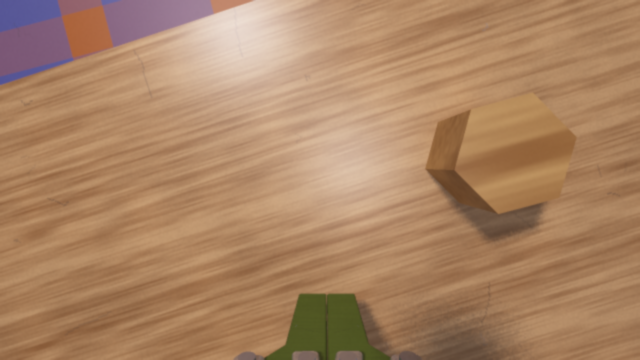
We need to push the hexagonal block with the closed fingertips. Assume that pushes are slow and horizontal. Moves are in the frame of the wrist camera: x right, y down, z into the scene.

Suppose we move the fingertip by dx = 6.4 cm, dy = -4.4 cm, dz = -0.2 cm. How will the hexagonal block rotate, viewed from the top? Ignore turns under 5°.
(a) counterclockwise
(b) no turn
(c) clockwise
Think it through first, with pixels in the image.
The push goes from [327, 318] to [512, 192].
In the image, it goes mostly right.
The center of mass is at [490, 155]. Projected to the push's height, it's at [494, 154].
The push's line passes below the center of mass.
Pushing right, below the center of mass, turns it counterclockwise.
Answer: a
